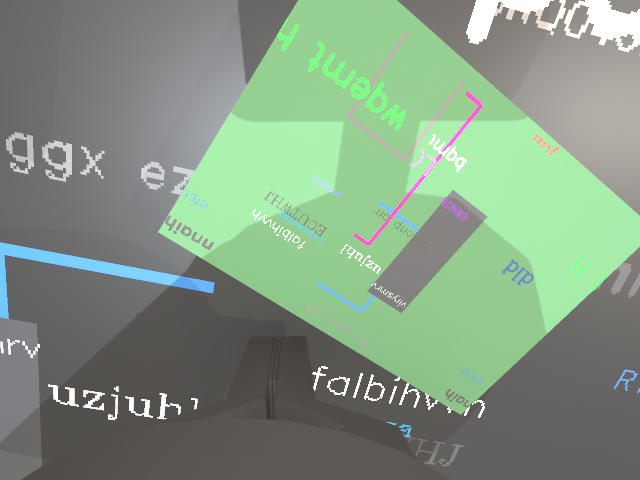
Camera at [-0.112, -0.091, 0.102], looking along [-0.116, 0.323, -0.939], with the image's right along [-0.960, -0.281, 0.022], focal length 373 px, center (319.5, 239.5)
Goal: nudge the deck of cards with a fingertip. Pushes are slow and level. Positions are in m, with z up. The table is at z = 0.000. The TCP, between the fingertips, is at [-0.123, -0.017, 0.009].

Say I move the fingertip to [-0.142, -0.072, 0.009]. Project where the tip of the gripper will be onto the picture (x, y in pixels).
[403, 213]

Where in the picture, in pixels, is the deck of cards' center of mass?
[401, 219]

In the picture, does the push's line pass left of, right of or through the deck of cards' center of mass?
Through it

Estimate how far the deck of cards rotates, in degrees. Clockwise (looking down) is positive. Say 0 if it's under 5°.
0
